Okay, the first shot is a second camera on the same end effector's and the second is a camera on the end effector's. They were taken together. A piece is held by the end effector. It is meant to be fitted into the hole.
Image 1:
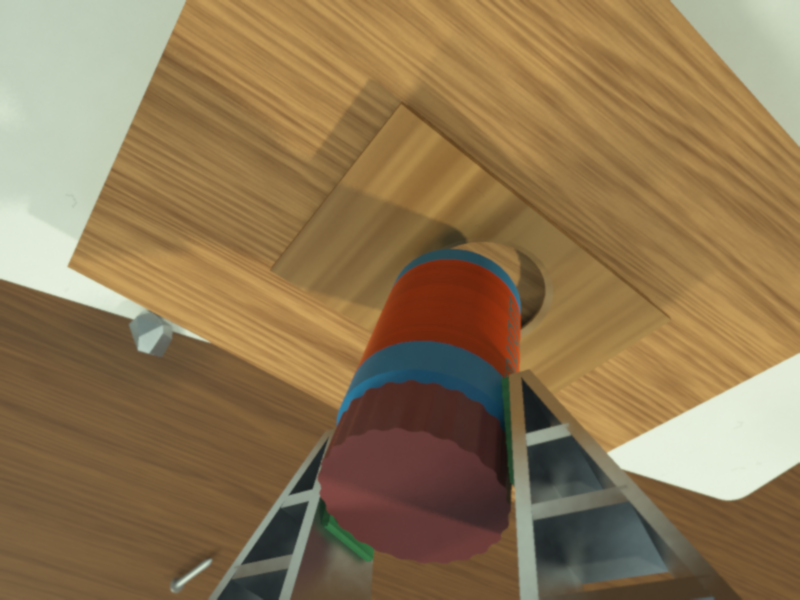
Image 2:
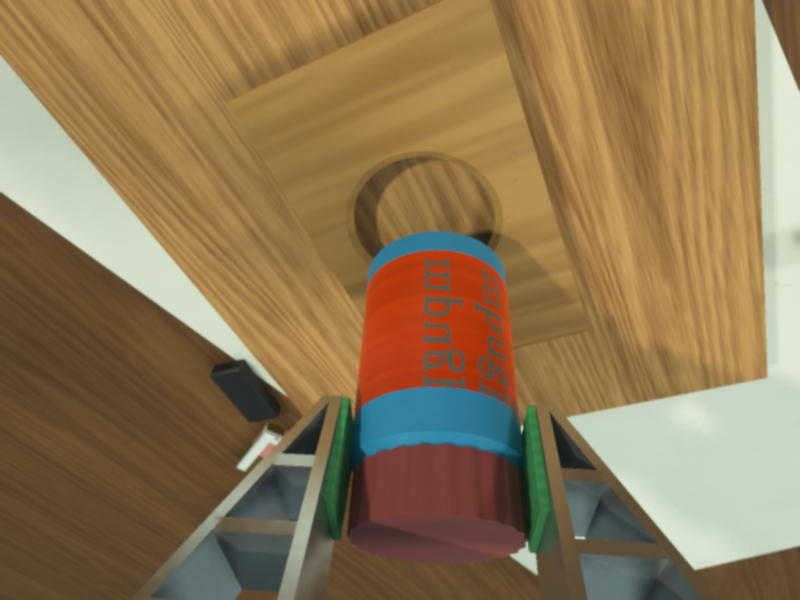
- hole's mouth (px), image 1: (479, 297)
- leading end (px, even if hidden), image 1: (455, 304)
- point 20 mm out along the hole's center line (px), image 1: (482, 345)
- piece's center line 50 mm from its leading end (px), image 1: (426, 432)
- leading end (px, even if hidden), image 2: (436, 274)
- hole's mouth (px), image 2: (423, 224)
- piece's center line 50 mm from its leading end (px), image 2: (436, 456)
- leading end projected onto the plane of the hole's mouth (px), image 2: (436, 252)
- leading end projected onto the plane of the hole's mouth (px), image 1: (455, 281)
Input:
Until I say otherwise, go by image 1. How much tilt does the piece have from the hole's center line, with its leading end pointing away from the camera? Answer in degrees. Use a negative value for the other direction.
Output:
10
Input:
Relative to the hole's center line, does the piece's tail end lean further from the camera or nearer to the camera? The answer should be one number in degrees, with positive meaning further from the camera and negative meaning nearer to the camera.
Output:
-10
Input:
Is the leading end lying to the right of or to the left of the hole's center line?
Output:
left
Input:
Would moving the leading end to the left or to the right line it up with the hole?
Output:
right
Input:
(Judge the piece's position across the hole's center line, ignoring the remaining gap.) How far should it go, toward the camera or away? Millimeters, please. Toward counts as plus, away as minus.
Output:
-7 mm
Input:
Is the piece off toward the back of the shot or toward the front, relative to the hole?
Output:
Toward the front
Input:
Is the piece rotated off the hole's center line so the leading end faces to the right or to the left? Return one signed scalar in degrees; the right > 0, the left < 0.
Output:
6
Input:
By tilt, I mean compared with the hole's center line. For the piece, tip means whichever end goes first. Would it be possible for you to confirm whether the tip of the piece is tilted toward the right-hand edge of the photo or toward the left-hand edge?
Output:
It is tilted toward the right-hand edge.
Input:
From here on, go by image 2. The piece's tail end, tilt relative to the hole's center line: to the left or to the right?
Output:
right
